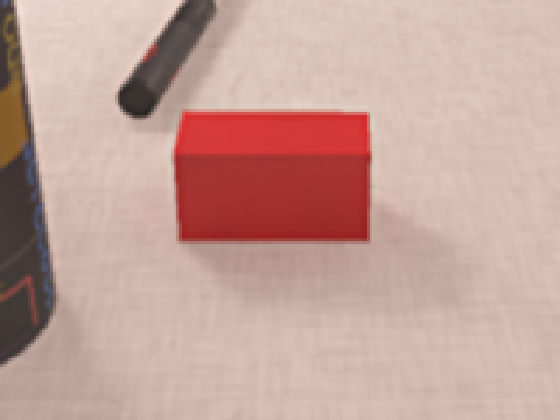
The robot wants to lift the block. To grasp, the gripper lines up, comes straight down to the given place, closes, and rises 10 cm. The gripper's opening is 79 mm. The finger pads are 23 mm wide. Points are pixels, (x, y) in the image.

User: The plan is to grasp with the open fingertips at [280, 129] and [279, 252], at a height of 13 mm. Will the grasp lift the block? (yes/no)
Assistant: yes
